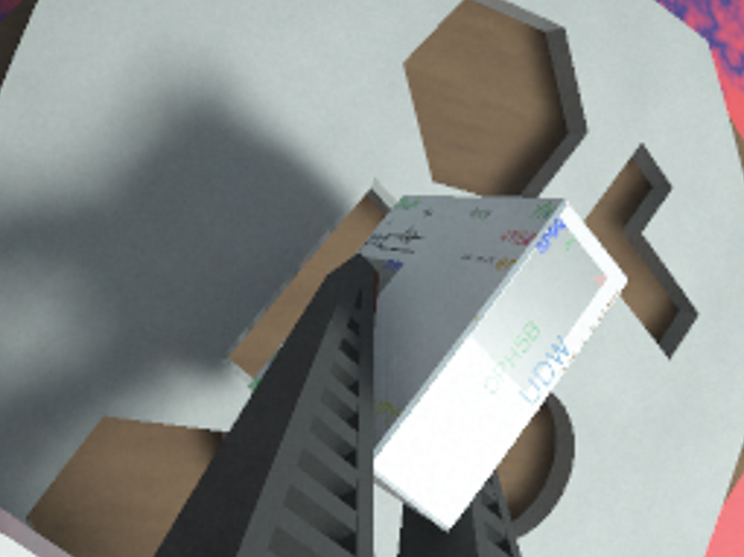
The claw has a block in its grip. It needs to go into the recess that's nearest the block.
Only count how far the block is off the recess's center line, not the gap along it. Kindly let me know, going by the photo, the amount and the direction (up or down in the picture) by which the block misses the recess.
Down, 2.1 mm
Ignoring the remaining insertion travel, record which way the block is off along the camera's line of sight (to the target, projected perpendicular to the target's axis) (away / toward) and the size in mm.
Toward, 4.2 mm
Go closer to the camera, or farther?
Farther.
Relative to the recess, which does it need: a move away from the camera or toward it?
away
